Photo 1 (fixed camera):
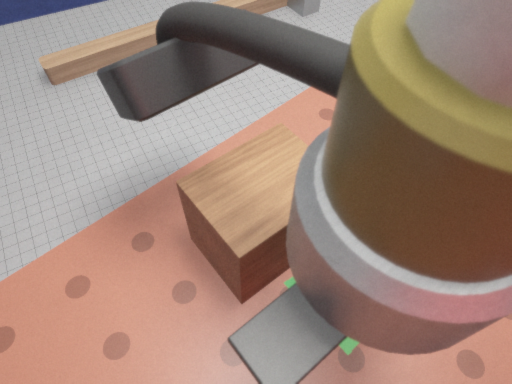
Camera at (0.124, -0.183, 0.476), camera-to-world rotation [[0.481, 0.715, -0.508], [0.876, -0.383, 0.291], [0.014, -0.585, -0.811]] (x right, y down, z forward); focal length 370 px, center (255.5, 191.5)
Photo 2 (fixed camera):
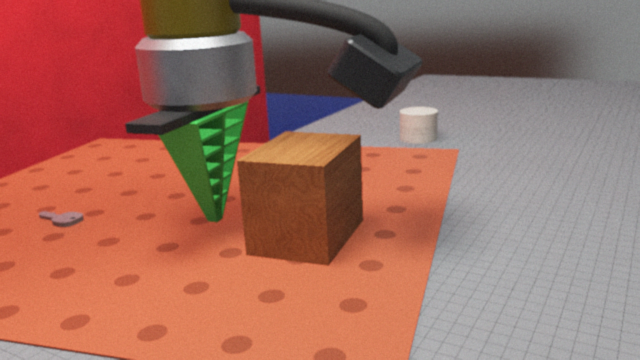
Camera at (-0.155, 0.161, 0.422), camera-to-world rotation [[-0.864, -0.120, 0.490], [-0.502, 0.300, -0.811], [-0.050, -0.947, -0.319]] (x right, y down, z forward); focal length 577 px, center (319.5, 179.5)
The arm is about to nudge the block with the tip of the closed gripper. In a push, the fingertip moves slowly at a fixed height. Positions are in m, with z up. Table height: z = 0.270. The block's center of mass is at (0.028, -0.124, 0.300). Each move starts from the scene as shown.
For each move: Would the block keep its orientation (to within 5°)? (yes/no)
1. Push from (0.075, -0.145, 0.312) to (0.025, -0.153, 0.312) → no
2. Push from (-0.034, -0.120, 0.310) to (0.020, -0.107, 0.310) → no
